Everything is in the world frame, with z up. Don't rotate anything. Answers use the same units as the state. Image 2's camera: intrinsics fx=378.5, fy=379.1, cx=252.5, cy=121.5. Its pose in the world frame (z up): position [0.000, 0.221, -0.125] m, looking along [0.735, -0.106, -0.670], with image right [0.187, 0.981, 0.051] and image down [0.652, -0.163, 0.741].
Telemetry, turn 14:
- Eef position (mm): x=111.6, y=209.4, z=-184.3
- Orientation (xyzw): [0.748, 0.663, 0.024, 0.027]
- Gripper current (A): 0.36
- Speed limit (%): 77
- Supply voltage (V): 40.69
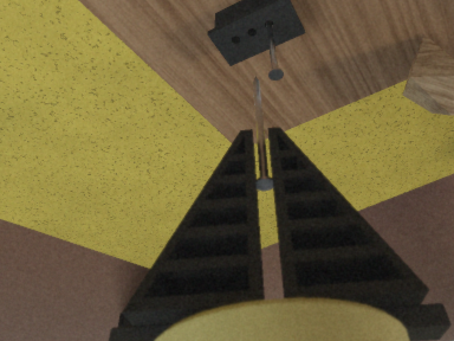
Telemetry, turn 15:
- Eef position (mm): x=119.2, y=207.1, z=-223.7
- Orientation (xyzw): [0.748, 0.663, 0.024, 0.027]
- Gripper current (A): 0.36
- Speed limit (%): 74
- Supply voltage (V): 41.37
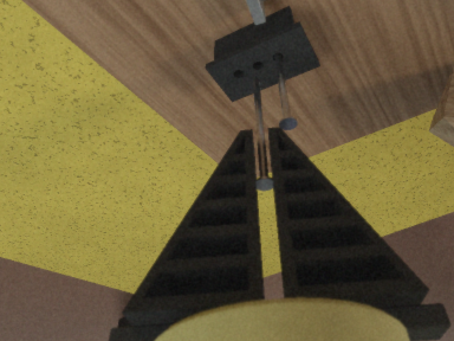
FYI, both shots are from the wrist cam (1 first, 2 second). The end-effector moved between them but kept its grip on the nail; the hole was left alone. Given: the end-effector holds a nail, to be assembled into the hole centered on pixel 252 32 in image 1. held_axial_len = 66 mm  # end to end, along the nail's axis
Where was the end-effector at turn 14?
x=111.6, y=209.4, z=-184.3
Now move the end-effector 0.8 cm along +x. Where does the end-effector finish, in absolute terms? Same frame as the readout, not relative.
x=127.2, y=207.1, z=-223.7
